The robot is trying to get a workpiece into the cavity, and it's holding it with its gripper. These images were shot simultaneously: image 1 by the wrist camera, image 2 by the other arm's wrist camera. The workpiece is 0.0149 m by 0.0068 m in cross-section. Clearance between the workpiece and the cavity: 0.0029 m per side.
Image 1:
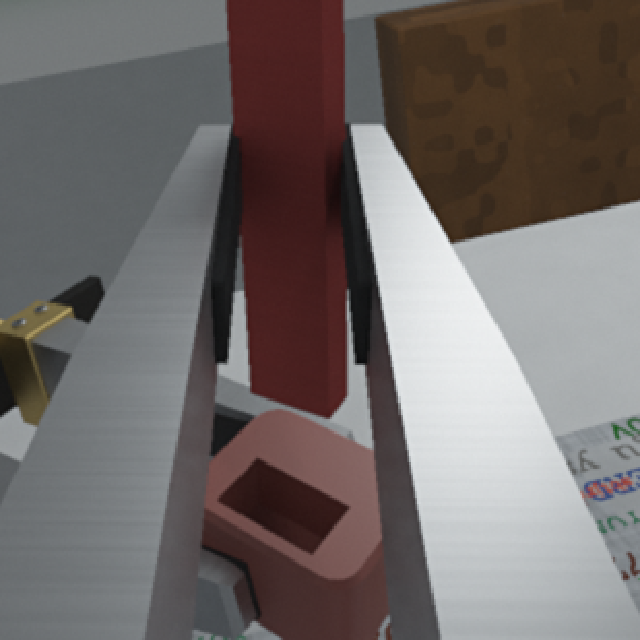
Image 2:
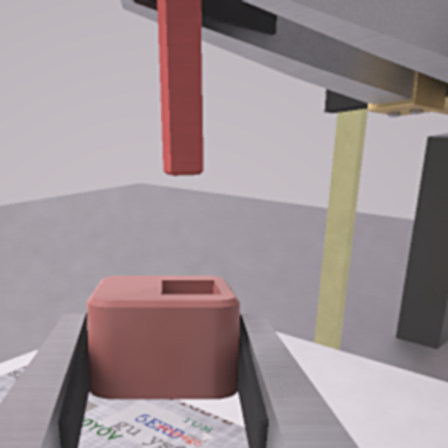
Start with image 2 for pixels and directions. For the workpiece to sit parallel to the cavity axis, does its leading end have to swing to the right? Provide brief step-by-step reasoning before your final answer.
Leading end at (182, 174)
30 mm back along its center line: (178, 22)
If it were straight, that would be at (183, 23)
The difference has a component of 5.2 px to the left
At about 4.89 px/mm, that's 5.2 / 4.89 = 1.1 mm
Its rear end leans asin(1.1 / 30) = 2° that way, so its leading end points to the right
Answer: No
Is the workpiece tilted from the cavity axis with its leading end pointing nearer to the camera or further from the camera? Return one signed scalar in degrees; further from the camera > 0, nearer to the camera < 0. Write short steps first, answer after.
Leading end at (182, 174)
30 mm back along its center line: (178, 22)
If it were straight, that would be at (183, 23)
The difference has a component of 2.0 px nearer to the camera
At about 1.34 px/mm, that's 2.0 / 1.34 = 1.5 mm
Its rear end leans asin(1.5 / 30) = 3° that way, so its leading end points further from the camera
Answer: +3
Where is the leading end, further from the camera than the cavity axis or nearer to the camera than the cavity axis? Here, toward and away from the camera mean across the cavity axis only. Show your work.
Image 2: leading end at (182, 174), cavity at (189, 286)
Image 1: leading end at (298, 398), cavity at (282, 503)
Let g be the gap along the axis, d the offset away from image 2's camera, and s the offset to the right in image 2
s ≈ -1.8 mm
In image 2 it looks 24.3 mm out along the axis: 0.99 g + 0.16 d = 24.3
In image 1 it looks 3.1 mm across the axis (right is positive): 0.79 d - 0.62 s = 3.1
Solving: g = 24.1 mm, d = 2.5 mm
Answer: Further
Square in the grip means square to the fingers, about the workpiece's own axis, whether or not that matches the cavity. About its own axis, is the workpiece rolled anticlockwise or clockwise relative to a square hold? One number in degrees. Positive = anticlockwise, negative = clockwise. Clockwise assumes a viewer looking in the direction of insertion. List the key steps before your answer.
Across its leading end, its midline runs from (170, 175) to (194, 174)
Square in the fingers, that would run from (172, 175) to (192, 174)
So it's rolled about 28° clockwise
Answer: -28
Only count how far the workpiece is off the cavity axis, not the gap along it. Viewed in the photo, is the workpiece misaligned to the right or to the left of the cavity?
Left
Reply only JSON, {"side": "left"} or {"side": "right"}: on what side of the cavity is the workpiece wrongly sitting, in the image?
{"side": "left"}
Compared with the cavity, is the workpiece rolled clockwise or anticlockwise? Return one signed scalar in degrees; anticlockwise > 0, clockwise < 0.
+6
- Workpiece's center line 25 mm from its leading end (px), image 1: (294, 267)
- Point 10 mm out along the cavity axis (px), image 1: (281, 461)
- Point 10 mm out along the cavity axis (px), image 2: (190, 241)
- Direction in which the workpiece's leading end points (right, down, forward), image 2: [0.04, 0.96, 0.29]
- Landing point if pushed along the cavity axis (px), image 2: (181, 285)
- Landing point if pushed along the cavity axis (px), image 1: (300, 503)
